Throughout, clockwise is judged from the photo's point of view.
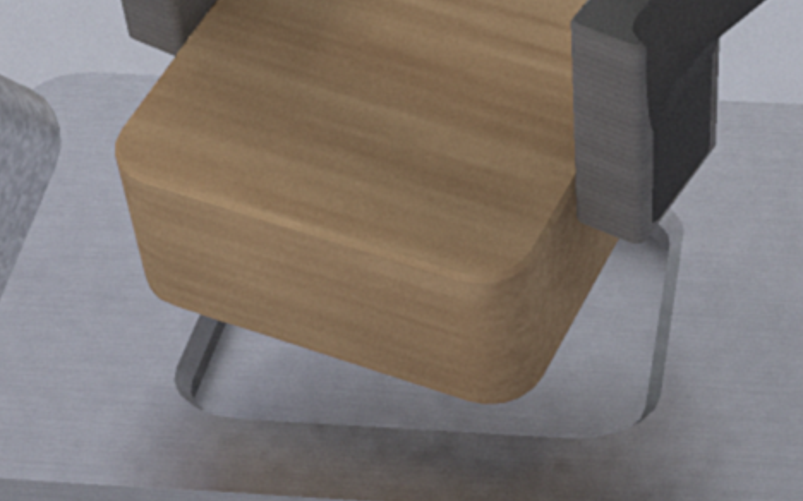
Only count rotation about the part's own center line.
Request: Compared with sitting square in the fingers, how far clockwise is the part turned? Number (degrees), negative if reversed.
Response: -7

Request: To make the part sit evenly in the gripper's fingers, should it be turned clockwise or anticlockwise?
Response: clockwise

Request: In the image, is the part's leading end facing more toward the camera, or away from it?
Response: away
